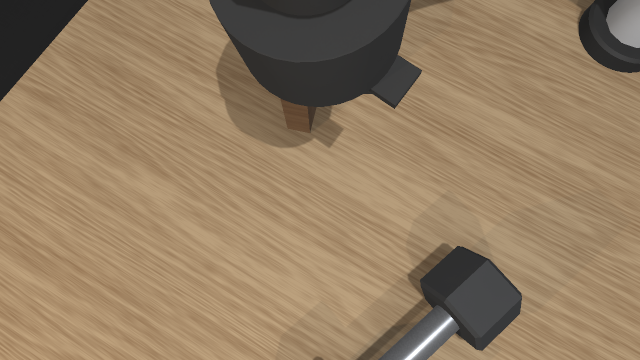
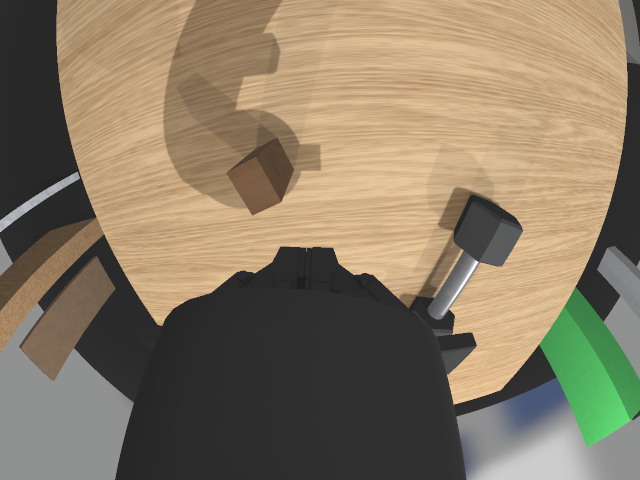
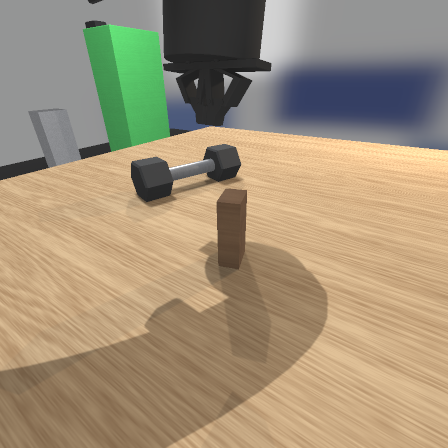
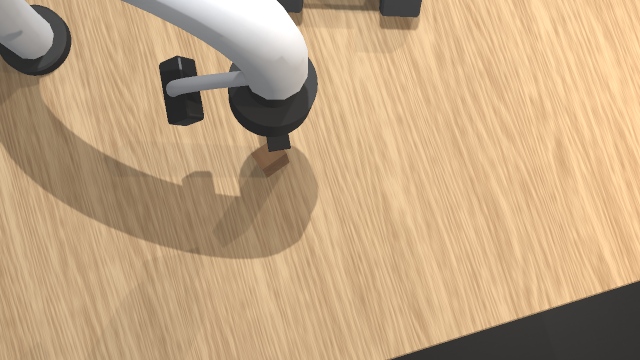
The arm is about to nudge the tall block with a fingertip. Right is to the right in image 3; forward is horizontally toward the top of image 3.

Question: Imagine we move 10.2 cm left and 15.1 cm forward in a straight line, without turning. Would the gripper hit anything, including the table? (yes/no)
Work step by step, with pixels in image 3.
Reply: Path of the gripper's tip: [209, 124] to [146, 108]
Height above the table: 14.0 cm to 14.0 cm
Nothing is in the way.
Answer: no
